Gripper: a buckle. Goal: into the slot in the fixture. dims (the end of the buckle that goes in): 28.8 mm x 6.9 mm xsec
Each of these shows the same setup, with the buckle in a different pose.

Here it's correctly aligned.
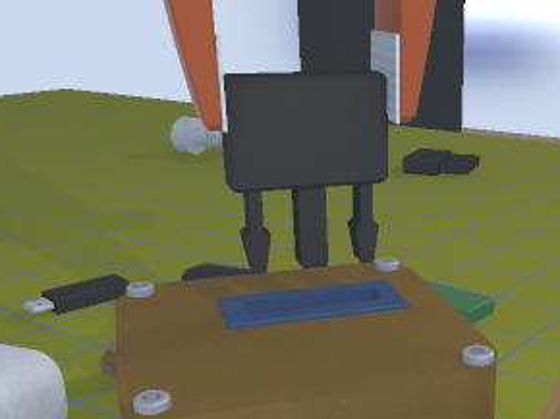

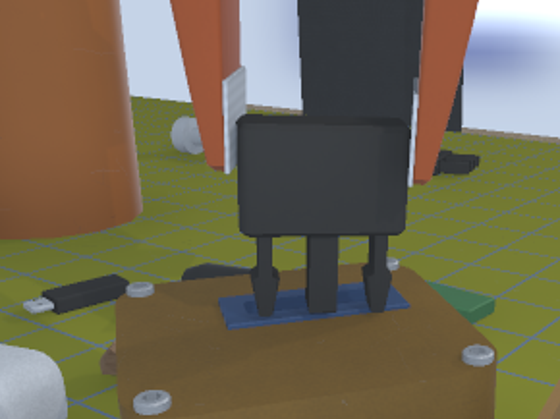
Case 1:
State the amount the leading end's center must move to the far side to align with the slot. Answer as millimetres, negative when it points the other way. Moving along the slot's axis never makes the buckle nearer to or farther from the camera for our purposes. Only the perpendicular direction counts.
7.2

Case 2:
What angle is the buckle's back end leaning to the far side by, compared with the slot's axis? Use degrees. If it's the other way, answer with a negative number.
-4.0

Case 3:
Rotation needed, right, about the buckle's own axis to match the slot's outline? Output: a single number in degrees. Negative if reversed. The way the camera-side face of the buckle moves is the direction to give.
6.3
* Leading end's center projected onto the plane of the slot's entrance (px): [321, 311]

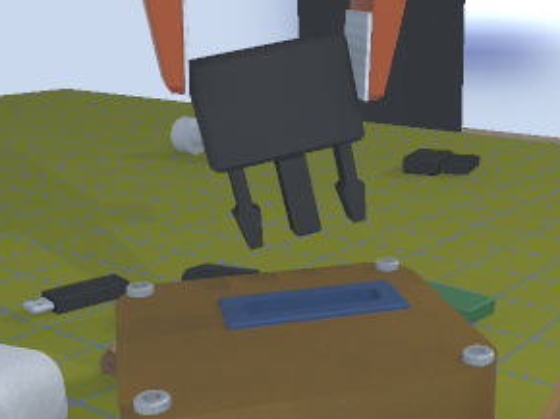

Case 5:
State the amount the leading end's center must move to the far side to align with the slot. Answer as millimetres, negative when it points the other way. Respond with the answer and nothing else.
-6.5

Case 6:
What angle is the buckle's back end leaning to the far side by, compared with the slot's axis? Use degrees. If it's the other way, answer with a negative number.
-0.7

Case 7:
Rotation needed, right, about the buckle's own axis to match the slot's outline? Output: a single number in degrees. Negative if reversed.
0.0
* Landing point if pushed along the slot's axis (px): [309, 290]

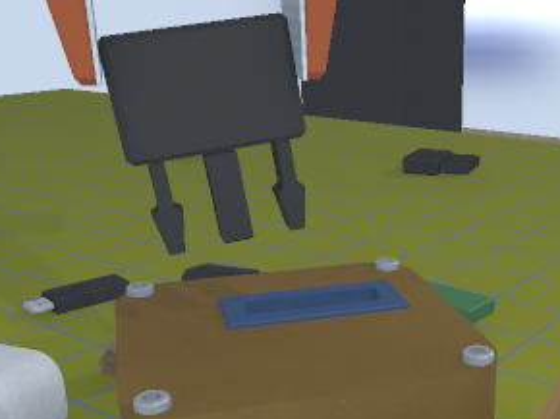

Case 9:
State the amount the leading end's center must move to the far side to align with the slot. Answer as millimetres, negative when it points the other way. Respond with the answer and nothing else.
12.3

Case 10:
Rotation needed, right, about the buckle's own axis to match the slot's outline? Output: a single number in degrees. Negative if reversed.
0.0
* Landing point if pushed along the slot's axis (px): [244, 325]

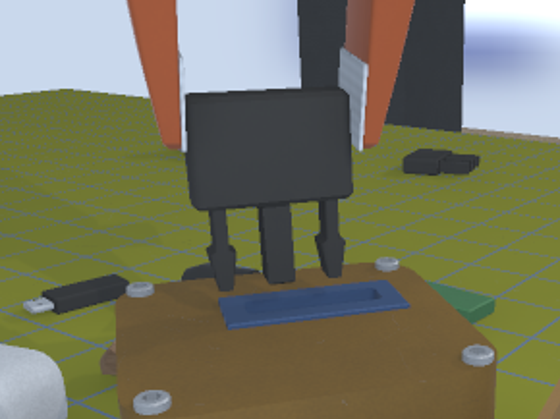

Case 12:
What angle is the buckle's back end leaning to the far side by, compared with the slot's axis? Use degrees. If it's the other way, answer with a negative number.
0.0

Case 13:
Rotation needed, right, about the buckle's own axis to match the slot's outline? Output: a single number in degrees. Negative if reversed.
-0.9
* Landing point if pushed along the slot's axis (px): [280, 301]

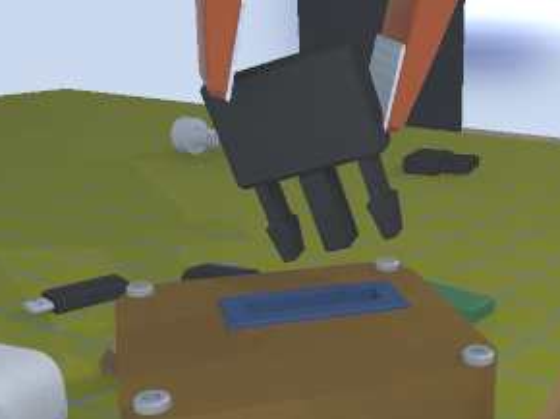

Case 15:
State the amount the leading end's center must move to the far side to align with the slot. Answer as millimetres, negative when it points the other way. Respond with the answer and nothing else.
1.4

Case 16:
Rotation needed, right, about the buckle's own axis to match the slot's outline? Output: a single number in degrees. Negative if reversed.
31.5
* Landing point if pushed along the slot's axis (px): [344, 301]

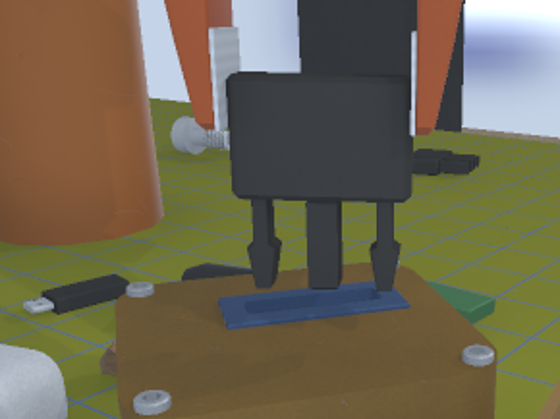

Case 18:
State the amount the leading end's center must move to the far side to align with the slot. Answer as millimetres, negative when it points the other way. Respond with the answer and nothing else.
18.3

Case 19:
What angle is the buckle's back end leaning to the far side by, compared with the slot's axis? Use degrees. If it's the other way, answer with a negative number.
1.6

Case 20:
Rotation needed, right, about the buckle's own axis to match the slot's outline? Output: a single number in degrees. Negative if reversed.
21.2
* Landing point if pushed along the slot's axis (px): [327, 332]

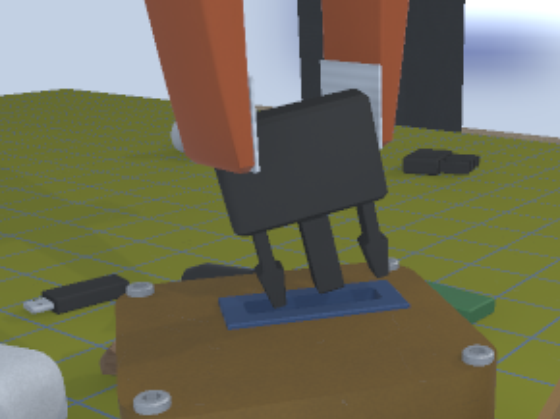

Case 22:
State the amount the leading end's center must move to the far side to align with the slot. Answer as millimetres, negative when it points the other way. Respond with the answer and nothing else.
-1.0

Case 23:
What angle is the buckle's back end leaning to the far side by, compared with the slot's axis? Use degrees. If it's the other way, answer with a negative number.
-4.2

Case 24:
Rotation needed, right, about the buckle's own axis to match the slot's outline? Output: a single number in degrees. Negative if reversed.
1.3
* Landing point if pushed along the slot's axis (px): [329, 298]
